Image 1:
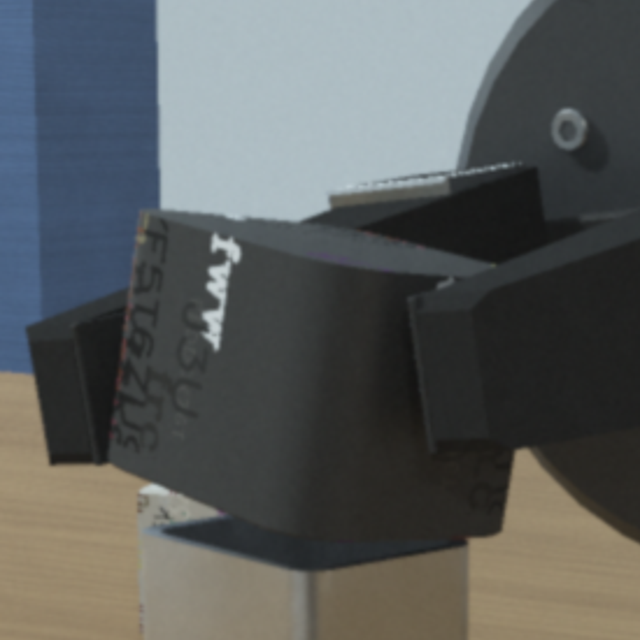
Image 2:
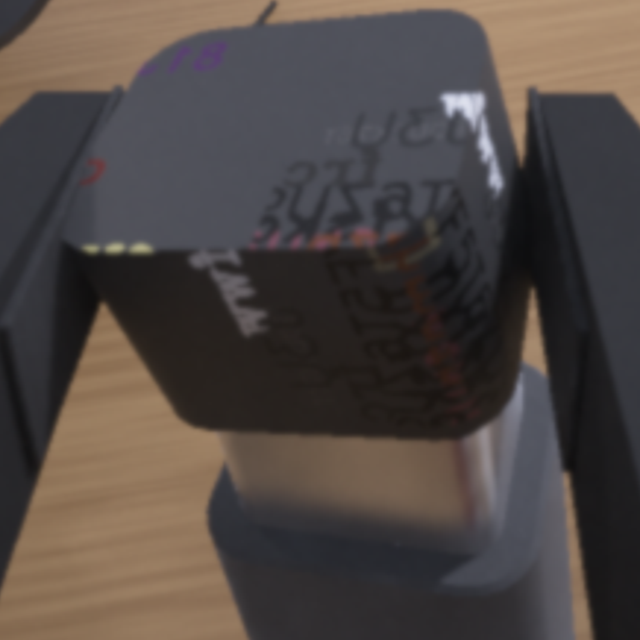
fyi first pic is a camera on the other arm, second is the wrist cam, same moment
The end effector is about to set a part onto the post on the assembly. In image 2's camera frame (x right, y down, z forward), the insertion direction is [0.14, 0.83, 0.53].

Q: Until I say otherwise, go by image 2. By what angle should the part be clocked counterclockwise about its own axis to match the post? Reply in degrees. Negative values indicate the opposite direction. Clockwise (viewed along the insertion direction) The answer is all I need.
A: 0
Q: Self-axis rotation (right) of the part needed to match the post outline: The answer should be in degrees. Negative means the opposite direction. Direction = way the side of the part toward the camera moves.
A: 0
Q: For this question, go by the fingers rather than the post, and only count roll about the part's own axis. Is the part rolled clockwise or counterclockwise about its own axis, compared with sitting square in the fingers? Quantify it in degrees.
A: clockwise, 12 degrees
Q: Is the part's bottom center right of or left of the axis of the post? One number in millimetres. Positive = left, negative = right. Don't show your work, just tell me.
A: 0.0
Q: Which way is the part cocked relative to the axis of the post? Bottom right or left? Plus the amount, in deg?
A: right, 8 degrees
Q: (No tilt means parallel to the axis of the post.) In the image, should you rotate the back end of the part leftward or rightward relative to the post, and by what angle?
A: Rightward, 8°
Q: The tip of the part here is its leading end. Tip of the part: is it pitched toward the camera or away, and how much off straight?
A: Away, 3°
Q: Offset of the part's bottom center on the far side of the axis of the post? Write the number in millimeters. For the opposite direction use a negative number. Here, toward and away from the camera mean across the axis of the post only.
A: 0.0
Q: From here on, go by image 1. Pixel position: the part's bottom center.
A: (304, 495)
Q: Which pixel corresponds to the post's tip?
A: (304, 536)
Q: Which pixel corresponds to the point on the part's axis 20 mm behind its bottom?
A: (337, 275)
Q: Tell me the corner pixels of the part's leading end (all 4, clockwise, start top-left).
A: (81, 455), (306, 454), (530, 537), (301, 546)
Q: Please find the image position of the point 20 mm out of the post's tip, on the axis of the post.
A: (302, 314)
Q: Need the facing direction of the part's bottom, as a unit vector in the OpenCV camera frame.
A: [-0.16, 0.97, 0.20]
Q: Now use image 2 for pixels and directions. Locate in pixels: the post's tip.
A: (363, 337)
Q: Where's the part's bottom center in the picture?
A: (356, 307)
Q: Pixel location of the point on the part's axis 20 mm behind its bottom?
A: (286, 145)
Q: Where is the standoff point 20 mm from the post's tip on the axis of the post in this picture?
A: (327, 165)
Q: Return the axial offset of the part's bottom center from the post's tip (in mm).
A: 3.7 mm
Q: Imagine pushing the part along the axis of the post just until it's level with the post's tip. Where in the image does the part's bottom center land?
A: (362, 336)
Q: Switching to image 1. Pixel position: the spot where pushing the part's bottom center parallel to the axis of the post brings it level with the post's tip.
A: (304, 536)
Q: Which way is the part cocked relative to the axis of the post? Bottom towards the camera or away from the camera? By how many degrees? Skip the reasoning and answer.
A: away, 1 degree
